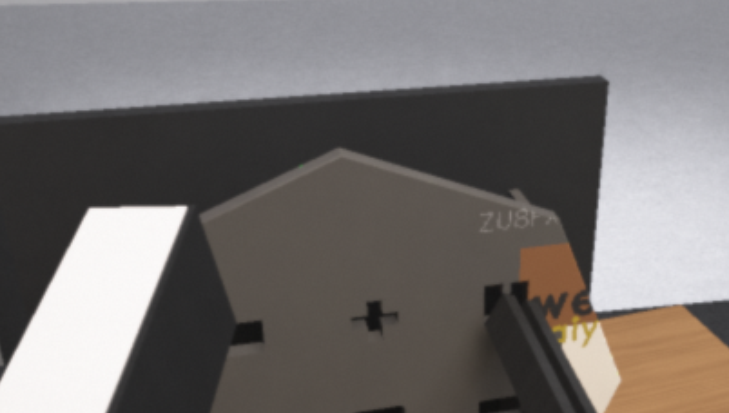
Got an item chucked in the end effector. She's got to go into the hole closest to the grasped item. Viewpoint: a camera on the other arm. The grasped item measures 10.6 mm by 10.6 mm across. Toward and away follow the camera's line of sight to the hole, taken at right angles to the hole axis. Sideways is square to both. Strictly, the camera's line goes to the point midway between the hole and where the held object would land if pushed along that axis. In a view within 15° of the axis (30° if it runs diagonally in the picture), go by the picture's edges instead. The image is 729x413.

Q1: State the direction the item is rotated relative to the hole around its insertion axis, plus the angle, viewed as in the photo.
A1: clockwise, 25.7°
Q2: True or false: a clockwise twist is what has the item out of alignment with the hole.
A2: True
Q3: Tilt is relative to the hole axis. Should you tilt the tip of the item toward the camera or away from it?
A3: away
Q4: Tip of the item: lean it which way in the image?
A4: Left
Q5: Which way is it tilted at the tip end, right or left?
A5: right
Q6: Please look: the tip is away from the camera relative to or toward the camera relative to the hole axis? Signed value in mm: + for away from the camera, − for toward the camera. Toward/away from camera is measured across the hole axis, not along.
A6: +0.4
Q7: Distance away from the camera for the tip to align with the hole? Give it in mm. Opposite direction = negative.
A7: -0.4
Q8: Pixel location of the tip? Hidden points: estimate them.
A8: (510, 312)
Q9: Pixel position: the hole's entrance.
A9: (506, 303)
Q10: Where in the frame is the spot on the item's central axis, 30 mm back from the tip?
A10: (548, 389)
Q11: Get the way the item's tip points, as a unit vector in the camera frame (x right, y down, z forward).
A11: [-0.28, -0.54, 0.79]
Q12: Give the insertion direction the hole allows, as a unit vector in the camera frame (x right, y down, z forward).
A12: [-0.28, -0.44, 0.86]
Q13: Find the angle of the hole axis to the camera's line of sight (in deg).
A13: 35.8°
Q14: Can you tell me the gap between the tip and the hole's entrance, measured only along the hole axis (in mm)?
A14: 3.6 mm
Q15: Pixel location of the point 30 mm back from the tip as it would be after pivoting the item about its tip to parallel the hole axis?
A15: (549, 377)
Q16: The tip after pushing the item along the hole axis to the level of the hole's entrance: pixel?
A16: (505, 305)
